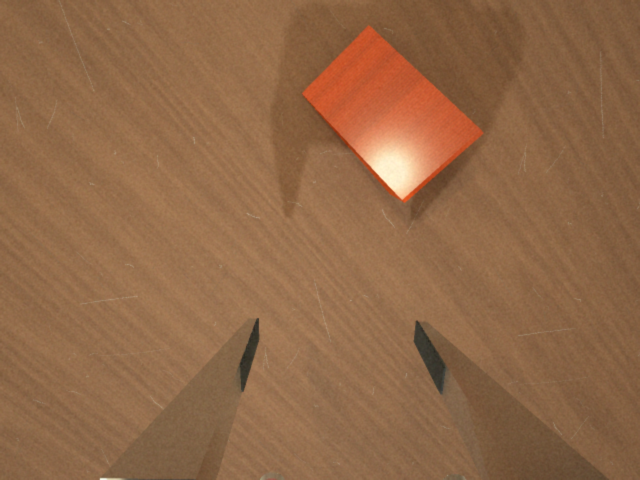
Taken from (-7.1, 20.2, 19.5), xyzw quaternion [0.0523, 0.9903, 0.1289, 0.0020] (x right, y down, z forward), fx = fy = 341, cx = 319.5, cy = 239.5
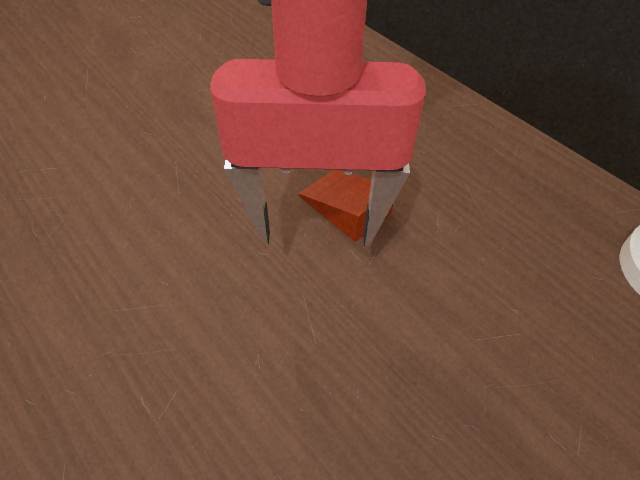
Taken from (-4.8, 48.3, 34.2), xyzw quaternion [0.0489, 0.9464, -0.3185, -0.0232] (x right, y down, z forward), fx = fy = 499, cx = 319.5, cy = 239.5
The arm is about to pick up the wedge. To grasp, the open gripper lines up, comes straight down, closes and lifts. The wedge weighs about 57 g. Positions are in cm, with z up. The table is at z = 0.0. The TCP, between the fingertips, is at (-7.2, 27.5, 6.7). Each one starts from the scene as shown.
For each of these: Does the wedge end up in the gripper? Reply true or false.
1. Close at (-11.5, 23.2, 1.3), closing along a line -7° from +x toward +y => false
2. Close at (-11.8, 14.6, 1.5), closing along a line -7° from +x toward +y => false
